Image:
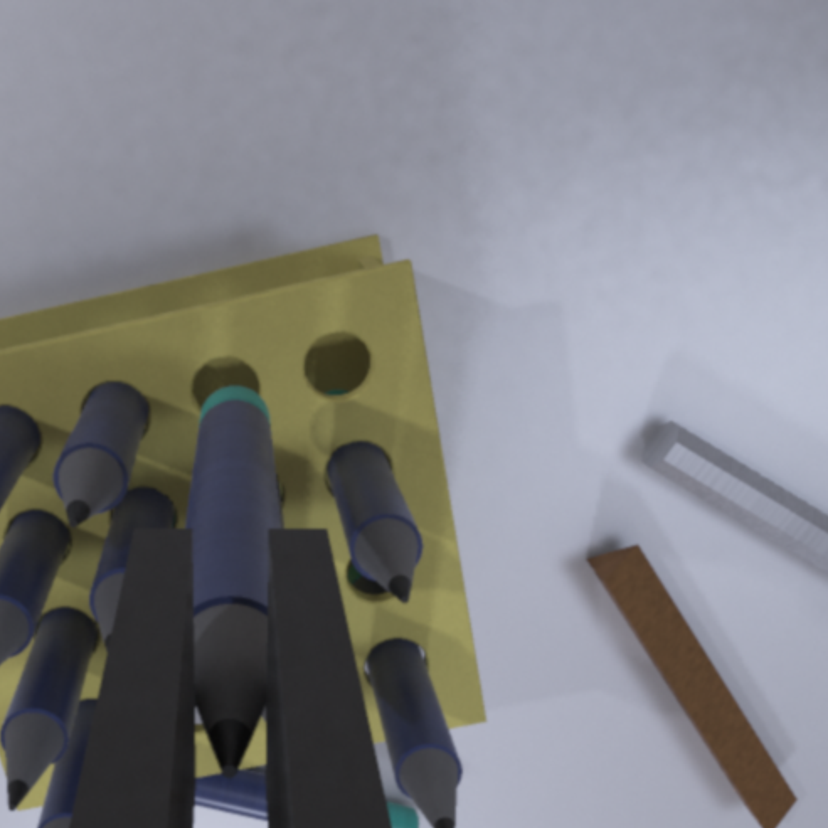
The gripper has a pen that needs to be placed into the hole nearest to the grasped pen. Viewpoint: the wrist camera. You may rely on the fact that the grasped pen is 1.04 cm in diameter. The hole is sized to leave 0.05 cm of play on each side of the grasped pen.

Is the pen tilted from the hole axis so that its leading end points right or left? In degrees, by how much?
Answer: Right, 0.5°

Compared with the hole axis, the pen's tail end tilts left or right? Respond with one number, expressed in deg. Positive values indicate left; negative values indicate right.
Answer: 0.5

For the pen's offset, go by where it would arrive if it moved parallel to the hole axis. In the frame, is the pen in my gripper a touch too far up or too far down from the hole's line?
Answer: up

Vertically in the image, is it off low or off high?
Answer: High

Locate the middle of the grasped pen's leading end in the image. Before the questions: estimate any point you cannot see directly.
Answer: (235, 418)

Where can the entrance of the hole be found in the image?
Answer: (226, 391)

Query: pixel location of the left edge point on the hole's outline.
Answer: (192, 391)

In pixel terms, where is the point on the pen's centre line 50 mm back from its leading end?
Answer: (233, 545)

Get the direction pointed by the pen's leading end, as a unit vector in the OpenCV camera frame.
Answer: [0.01, -0.33, 0.94]

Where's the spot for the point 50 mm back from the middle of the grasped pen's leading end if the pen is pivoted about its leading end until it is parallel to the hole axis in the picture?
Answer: (236, 545)

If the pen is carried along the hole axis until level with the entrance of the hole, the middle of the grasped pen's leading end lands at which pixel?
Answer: (234, 387)

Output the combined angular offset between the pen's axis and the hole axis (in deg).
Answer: 0.5°
